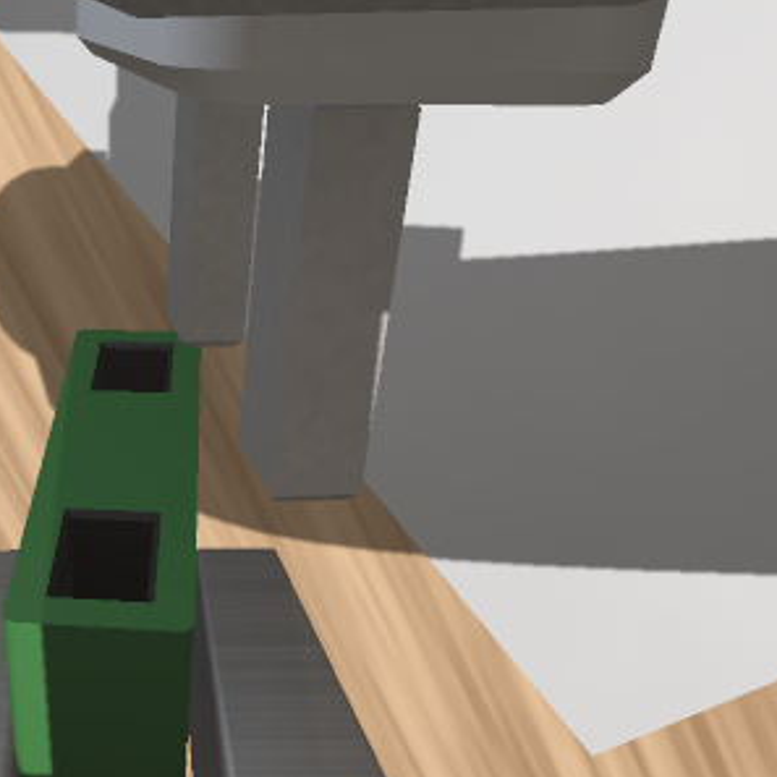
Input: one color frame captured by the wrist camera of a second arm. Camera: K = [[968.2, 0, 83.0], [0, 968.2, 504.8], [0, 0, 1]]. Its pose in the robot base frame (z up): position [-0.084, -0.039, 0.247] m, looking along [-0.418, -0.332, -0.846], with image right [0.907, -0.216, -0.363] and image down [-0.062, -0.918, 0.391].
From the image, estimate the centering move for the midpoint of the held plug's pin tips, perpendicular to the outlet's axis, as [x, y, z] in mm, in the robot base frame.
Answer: [-7.1, 2.2, -0.9]

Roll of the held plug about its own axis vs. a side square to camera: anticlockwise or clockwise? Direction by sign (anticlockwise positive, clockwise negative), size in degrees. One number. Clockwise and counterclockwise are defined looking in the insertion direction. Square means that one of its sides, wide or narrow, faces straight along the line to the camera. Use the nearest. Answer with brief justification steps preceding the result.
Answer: Across its leading end, its midline runs from [205, 392] to [274, 391]
Square to the camera, that would run from [205, 389] to [276, 394]
So it's rolled about 15° anticlockwise
Answer: 15

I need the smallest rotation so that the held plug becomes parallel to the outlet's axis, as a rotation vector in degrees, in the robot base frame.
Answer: [8, -2, -1]

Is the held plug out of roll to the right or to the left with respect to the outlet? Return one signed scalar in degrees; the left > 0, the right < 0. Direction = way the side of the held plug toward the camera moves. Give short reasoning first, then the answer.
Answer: Across its leading end, its midline runs from [205, 392] to [274, 391]
Matched to the outlet, that would run from [204, 390] to [276, 393]
So it's rolled about 11° to the right
Answer: -11

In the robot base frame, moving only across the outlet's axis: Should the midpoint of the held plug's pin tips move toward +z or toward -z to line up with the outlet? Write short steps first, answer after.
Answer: Move to the right ≈ -6.9 mm, along [0.94, -0.22, -0.27]
Move further from the camera ≈ 2.9 mm, along [-0.21, 0.24, -0.95]
z: -6.9 × -0.27 + 2.9 × -0.95 = -0.9 mm
Answer: -z

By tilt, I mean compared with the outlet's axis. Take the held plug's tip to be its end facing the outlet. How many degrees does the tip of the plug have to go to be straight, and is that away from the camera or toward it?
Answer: 8°, away from the camera

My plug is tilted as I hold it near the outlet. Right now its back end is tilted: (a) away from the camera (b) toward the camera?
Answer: a

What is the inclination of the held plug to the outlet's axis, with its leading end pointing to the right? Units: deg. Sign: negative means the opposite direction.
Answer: -1

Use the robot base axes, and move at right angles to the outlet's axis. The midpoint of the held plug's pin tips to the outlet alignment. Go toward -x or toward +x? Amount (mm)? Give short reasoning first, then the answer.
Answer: Move to the right ≈ -6.9 mm, along [0.94, -0.22, -0.27]
Move further from the camera ≈ 2.9 mm, along [-0.21, 0.24, -0.95]
x: -6.9 × 0.94 + 2.9 × -0.21 = -7.1 mm
Answer: -x, 7.1 mm

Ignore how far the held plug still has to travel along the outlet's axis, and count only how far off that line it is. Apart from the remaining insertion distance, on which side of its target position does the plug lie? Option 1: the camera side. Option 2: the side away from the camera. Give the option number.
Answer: 1

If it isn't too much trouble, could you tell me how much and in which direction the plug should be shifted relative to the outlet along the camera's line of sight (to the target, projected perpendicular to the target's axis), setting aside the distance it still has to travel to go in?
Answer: 2.9 mm away from the camera
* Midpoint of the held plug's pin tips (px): [240, 392]
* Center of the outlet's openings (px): [122, 445]
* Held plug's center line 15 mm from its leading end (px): [265, 107]
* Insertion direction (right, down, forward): [0.02, 0.82, 0.58]
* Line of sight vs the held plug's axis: 70°
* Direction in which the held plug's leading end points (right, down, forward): [-0.01, 0.89, 0.46]
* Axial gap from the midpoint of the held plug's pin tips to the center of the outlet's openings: 5.6 mm
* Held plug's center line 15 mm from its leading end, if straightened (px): [262, 114]
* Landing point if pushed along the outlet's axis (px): [233, 474]
